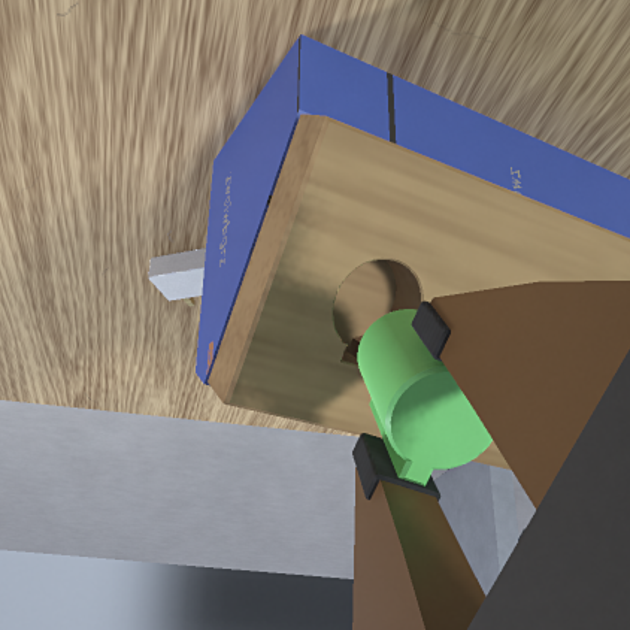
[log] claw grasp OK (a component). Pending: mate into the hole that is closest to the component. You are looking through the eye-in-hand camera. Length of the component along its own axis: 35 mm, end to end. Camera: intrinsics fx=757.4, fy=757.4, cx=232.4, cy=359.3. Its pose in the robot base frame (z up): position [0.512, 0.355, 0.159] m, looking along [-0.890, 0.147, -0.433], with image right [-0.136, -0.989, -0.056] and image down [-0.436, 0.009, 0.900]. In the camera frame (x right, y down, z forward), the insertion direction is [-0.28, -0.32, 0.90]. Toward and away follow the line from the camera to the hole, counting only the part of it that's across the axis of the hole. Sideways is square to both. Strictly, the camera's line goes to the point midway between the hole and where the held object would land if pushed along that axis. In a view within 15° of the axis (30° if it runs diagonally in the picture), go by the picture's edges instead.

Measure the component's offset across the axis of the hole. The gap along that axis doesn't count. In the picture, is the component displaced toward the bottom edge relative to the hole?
Yes

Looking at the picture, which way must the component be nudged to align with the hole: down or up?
Up

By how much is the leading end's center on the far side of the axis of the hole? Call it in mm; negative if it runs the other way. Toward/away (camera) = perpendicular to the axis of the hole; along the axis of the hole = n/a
-0.6

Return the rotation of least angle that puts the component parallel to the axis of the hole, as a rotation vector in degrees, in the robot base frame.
[12, 1, -11]

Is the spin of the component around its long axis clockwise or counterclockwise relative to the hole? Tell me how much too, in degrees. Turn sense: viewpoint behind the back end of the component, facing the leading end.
1° counterclockwise

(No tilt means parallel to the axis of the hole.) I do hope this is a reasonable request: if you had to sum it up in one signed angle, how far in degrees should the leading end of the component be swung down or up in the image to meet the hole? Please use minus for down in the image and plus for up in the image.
-10°

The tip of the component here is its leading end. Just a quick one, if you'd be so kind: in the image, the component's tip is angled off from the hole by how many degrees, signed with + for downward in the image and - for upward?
-10°

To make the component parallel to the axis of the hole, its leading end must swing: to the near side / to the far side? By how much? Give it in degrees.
13° to the near side

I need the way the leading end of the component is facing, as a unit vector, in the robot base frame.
[-0.67, 0.13, -0.73]

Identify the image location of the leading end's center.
[404, 352]

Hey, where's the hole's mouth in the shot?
[378, 307]

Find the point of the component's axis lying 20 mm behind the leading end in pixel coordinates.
[425, 388]

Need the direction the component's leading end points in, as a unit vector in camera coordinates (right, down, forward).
[0.00, -0.37, 0.93]

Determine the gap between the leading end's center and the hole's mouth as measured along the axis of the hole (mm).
20.4

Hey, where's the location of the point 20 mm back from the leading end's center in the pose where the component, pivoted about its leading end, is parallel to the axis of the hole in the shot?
[452, 384]

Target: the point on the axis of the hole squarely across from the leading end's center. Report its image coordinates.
[420, 331]

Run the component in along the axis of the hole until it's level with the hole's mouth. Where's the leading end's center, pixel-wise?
[364, 327]
